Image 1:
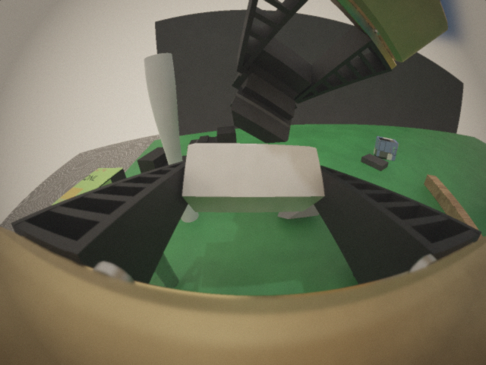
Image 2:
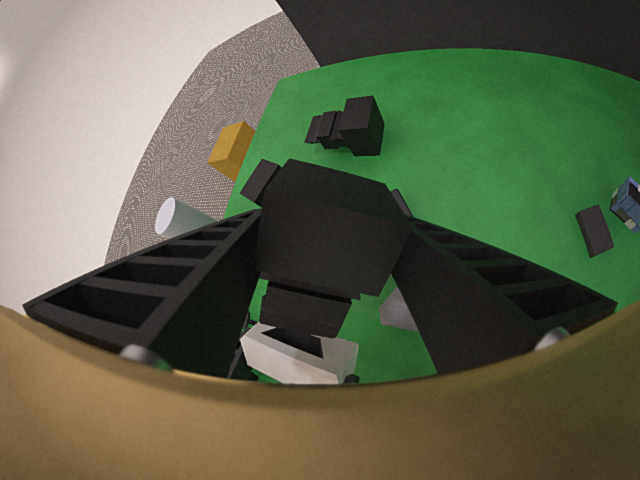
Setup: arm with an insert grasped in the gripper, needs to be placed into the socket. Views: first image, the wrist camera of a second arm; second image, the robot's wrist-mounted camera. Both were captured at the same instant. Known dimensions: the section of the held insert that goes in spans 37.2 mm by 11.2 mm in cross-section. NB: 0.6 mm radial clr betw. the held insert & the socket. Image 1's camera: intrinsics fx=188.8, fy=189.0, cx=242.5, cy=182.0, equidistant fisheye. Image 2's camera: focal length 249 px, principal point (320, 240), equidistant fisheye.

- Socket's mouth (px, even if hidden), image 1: (248, 157)
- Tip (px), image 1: (255, 130)
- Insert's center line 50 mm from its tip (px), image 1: (270, 79)
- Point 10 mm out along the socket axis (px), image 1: (247, 141)
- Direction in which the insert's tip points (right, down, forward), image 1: [-0.26, 0.89, -0.37]
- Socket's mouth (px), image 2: (295, 338)
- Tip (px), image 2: (298, 323)
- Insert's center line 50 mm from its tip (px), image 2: (324, 237)
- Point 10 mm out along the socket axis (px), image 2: (294, 325)
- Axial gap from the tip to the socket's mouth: 15 mm
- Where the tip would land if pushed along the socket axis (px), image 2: (299, 344)
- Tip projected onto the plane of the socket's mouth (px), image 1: (256, 154)

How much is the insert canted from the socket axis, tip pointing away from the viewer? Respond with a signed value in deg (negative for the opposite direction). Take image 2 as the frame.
9

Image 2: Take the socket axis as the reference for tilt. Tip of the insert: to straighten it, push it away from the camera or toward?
Toward

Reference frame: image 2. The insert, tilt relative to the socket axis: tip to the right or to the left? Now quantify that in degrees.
Left, 13°

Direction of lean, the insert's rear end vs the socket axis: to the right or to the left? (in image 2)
Right

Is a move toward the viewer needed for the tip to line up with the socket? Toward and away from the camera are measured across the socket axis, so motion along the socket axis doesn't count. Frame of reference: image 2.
No

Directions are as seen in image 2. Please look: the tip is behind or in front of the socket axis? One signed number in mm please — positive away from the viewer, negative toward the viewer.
-5

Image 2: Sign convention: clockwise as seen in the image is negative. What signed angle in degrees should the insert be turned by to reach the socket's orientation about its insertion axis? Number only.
-25

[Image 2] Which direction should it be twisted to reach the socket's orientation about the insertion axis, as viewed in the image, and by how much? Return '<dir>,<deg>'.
clockwise,25
